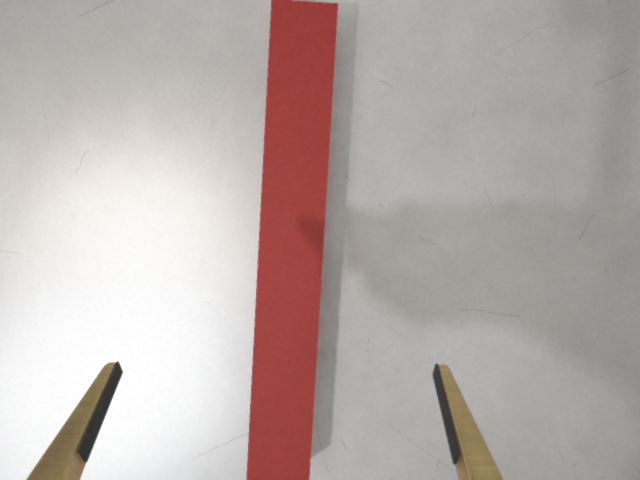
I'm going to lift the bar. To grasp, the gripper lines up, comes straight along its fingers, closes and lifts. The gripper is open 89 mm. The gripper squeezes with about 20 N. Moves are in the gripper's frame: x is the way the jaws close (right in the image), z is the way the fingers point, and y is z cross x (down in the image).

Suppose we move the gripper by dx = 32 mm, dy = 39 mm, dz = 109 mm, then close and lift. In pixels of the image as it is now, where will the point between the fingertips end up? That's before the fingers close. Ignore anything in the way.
(356, 238)

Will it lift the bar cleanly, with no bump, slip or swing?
No
